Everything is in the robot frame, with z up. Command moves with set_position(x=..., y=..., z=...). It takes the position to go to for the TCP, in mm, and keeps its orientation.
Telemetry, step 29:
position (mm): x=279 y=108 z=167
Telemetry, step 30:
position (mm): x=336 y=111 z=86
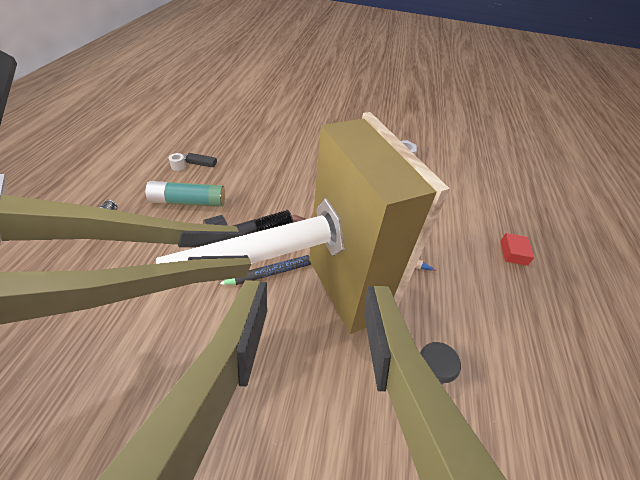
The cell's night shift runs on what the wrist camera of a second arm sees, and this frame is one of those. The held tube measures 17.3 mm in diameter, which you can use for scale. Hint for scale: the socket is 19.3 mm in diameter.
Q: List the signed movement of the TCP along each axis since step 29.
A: x=57 y=3 z=-81

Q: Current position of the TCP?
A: x=336 y=111 z=86
